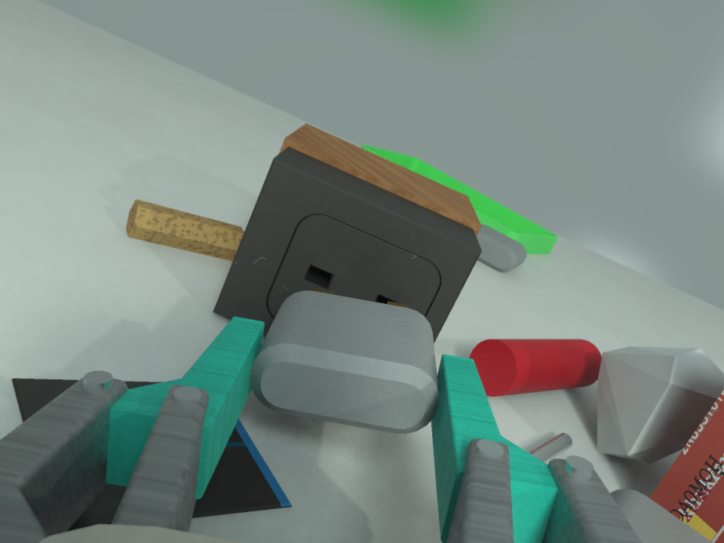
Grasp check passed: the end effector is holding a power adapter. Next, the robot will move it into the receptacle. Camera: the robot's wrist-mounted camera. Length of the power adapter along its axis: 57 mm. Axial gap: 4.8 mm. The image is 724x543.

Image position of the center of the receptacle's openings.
[352, 292]
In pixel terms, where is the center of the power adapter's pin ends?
[359, 302]
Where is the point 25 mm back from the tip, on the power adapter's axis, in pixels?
[353, 335]
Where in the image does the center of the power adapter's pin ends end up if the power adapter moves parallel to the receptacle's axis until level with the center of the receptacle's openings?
[360, 296]
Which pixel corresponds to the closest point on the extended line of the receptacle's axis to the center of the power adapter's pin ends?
[351, 297]
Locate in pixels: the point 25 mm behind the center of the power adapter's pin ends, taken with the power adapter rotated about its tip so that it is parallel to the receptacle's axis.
[353, 335]
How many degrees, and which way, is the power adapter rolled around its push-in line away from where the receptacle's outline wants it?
14° counterclockwise.
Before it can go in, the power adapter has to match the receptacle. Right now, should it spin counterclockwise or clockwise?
clockwise
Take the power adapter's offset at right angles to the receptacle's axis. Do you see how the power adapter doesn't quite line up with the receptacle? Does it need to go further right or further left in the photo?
It needs to go further left.
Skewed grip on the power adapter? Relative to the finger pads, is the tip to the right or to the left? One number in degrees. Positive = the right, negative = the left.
0
